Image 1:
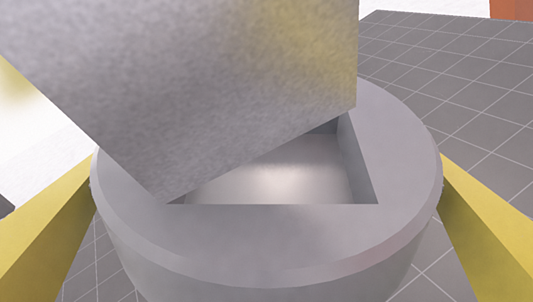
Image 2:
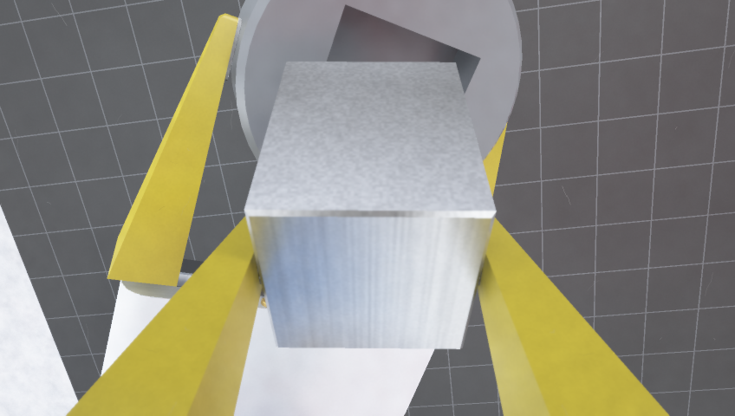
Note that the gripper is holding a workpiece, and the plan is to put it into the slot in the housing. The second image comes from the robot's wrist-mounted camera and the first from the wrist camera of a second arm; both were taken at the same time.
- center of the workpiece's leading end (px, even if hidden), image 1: [224, 89]
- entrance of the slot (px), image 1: [269, 138]
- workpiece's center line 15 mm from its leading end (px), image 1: [203, 40]
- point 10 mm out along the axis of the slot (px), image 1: [269, 108]
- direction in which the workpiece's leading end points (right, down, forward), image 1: [0.19, 0.53, 0.83]
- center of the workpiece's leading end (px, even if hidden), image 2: [370, 131]
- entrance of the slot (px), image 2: [388, 107]
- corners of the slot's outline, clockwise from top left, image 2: [345, 4], [480, 58], [422, 188], [294, 158]
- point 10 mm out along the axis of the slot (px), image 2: [398, 117]
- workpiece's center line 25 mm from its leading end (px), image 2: [370, 186]
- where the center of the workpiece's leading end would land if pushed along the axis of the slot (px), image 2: [354, 112]
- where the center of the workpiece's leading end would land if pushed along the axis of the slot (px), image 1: [229, 148]

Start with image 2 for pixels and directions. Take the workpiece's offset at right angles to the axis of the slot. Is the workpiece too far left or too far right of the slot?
left

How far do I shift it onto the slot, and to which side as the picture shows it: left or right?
11.8 mm to the right

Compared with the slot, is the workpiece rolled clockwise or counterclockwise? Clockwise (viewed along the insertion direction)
counterclockwise

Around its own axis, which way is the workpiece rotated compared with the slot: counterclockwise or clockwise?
counterclockwise

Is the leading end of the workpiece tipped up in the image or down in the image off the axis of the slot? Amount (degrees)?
13° up

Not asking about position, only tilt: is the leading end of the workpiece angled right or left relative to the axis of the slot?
right
